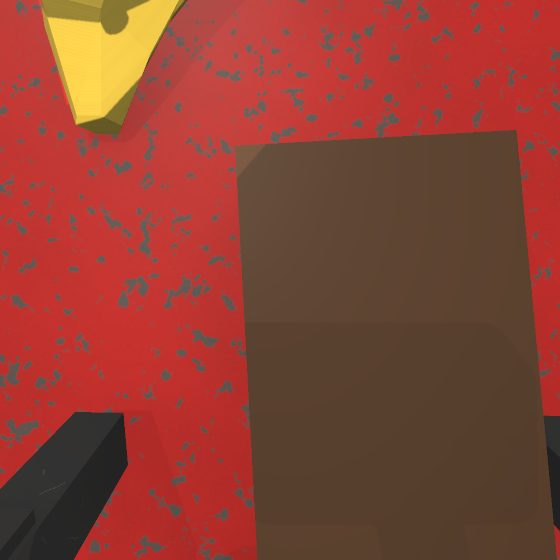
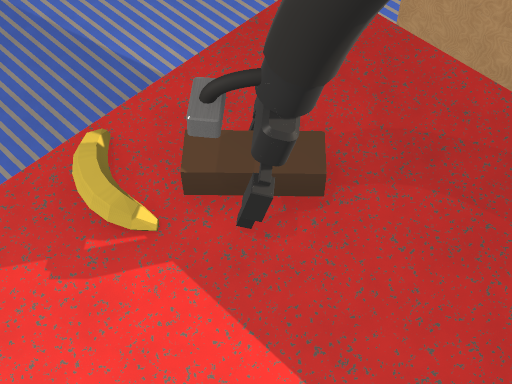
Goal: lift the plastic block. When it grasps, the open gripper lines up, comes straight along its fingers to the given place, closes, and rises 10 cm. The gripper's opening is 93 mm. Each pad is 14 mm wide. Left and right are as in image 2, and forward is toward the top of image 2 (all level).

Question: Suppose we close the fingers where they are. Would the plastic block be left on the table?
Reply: No

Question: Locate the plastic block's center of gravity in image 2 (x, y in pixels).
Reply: [254, 163]
